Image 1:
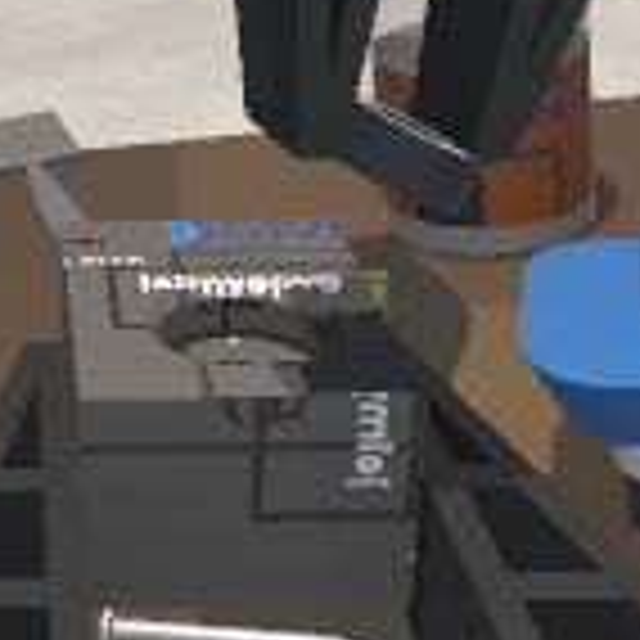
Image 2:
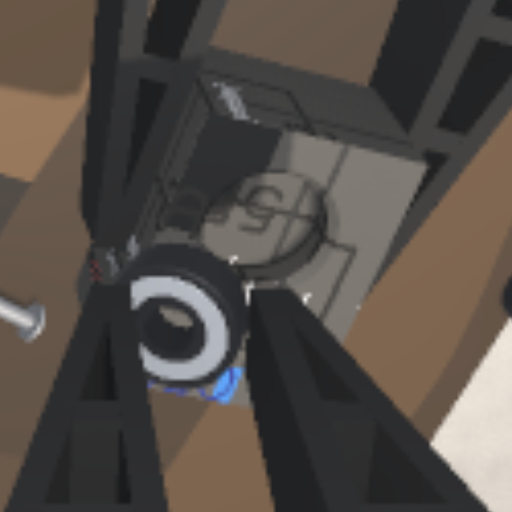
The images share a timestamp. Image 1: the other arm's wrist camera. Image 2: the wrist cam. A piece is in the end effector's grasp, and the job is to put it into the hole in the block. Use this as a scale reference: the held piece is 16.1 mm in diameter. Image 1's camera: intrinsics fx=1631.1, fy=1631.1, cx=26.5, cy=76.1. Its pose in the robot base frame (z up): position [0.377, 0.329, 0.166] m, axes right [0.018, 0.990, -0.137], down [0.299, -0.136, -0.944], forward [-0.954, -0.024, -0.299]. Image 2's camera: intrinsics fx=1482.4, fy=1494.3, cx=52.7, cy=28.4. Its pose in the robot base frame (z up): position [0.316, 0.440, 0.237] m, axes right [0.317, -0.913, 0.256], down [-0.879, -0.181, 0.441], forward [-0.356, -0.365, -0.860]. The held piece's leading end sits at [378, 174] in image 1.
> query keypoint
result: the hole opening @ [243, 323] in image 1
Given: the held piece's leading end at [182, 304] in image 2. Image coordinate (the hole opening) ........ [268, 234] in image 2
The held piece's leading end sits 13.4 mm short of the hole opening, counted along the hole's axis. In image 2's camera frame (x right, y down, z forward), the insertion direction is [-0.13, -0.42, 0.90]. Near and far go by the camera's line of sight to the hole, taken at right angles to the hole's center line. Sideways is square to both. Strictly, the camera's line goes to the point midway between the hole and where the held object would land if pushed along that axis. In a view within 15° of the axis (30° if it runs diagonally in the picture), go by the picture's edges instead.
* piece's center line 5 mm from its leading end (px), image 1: [404, 128]
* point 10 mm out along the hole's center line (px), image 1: [247, 225]
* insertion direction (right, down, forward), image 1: [0.00, 0.96, 0.30]
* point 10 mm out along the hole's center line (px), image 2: [289, 279]
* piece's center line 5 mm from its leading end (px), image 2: [170, 326]
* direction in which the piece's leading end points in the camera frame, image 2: [0.35, -0.35, 0.87]
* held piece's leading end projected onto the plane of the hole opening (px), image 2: [160, 241]
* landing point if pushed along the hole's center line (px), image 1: [370, 302]
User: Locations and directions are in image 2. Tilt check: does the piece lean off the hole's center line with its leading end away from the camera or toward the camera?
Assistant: away
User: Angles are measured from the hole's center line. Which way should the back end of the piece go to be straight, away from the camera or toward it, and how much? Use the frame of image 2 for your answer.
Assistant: Away from the camera, 14 degrees.
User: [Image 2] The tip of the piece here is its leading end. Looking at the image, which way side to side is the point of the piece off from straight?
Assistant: Right
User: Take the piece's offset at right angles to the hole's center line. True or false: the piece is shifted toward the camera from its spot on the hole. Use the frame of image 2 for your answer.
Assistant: True
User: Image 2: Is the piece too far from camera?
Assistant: No
